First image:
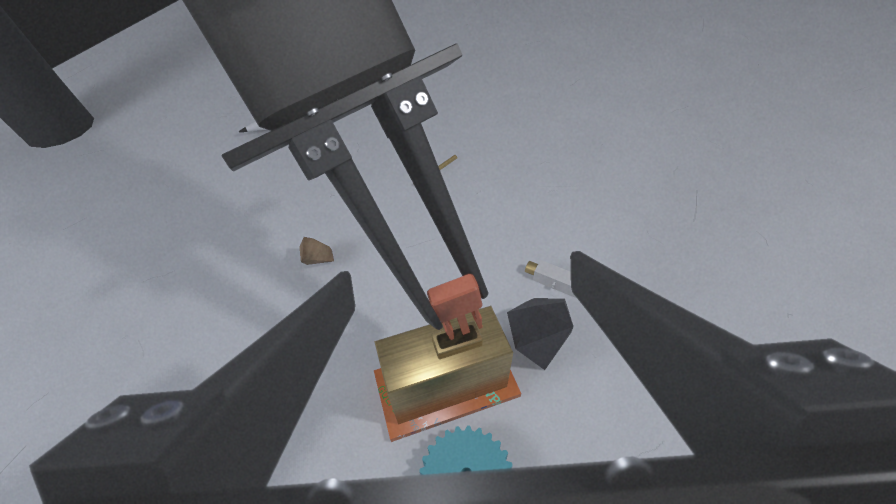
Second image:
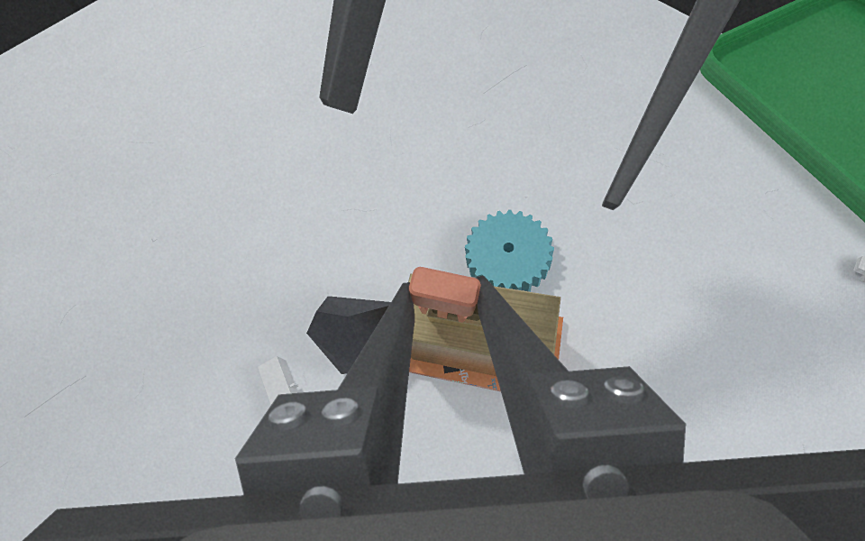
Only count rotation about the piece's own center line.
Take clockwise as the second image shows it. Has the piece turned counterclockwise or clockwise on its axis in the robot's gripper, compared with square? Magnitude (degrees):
clockwise, 17°
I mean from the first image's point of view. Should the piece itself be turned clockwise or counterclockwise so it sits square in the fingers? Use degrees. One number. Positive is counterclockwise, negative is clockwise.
+17
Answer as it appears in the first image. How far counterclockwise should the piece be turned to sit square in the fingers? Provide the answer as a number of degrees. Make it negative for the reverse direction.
+17
